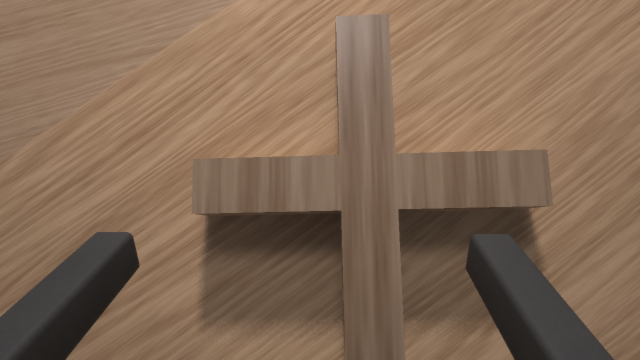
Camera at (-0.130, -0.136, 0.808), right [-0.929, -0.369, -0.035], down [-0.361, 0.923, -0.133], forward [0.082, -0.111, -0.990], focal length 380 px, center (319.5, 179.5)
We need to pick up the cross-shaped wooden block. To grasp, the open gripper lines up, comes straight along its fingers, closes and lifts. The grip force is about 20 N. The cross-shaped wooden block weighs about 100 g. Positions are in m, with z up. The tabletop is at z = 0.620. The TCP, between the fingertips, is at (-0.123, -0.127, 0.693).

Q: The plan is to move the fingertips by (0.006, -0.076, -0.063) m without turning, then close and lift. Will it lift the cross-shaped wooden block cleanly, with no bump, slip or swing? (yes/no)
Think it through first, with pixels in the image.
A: Open fingertips: (259, 91) and (461, 89)
Their height above the table: 0.010 m
Way in: clear.
The fingers overlap it by 0.022 m from their tips.
Width at the pads: 0.024 m
Once gripped, the pads press on it head-on.
Weight: about 100 g
Center of mass: (366, 185)
The pads can hold that.
Answer: yes

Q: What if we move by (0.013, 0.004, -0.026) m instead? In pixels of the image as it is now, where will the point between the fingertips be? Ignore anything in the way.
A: (269, 243)

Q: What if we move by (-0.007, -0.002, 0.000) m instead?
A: (324, 252)

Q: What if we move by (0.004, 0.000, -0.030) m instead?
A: (297, 241)

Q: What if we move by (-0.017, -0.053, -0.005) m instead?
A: (409, 114)

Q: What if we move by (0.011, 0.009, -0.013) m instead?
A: (263, 261)

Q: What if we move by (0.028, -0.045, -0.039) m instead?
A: (287, 117)

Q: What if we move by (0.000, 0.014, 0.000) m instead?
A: (282, 293)

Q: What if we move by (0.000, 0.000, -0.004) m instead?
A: (301, 248)
